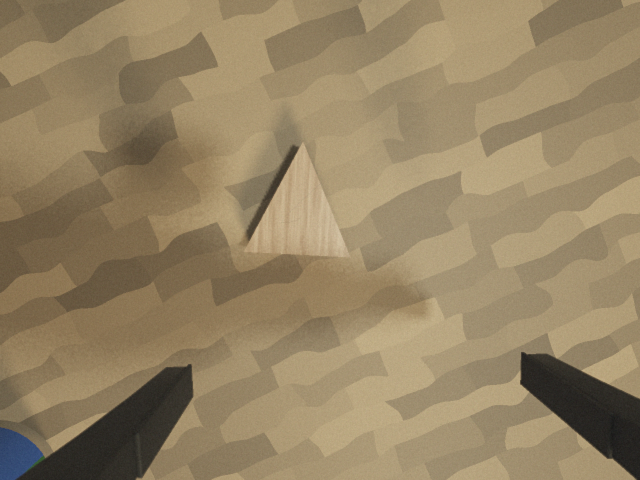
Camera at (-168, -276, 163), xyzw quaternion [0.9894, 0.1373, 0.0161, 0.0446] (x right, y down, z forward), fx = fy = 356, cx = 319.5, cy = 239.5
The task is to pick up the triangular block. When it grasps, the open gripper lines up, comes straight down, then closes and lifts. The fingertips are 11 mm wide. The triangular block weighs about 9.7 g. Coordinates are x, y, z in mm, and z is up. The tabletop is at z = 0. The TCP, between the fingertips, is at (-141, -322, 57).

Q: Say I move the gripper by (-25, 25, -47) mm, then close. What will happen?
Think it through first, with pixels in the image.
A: Open fingertips: (187, 258) and (423, 250)
Their height above the table: 10 mm
Way in: clear.
The fingers overlap it by 6 mm from their tips.
Width at the pads: 44 mm
Once gripped, the pads press on it head-on.
Weight: about 9.7 g
Center of mass: (299, 217), 14 mm horizontally from the middle of where it's gripped
The pads can hold that.
Answer: It's held firmly, and lifts cleanly.
